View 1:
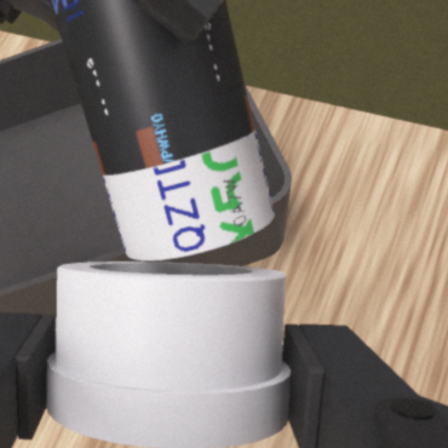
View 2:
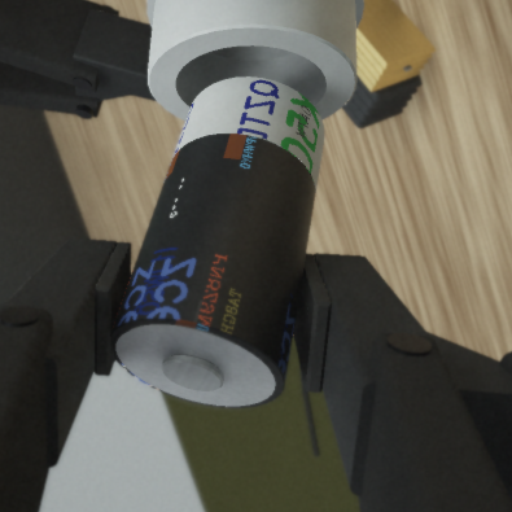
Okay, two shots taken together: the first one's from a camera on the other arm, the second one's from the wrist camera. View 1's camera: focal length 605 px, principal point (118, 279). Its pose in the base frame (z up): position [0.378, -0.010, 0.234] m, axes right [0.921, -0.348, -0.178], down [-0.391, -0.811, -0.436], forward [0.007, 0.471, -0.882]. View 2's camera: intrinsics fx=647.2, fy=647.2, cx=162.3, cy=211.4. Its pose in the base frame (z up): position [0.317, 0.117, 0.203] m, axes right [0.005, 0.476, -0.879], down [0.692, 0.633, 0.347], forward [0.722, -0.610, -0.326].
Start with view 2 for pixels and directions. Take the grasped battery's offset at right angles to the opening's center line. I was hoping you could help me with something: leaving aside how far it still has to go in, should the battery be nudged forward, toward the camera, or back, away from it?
forward

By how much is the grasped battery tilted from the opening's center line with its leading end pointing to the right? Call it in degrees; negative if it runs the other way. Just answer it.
9

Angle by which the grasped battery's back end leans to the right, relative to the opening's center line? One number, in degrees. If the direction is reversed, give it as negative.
-9

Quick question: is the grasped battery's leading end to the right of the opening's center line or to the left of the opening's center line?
right

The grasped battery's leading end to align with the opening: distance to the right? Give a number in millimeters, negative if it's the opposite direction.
-1.3

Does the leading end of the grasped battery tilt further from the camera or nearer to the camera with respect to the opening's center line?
further

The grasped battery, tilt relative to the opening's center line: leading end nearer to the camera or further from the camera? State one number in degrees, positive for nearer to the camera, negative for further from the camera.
-19
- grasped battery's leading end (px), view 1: (199, 234)
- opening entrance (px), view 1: (170, 268)
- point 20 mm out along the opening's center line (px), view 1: (173, 149)
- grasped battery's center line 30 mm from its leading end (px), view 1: (152, 57)
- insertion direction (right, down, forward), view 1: [-0.02, 1.00, 0.09]
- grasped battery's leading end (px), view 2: (254, 130)
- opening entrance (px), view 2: (249, 88)
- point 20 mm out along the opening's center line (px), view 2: (245, 189)
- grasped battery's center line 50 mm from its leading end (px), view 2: (193, 369)
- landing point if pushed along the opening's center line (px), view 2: (255, 102)
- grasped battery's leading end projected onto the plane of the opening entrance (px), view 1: (197, 268)
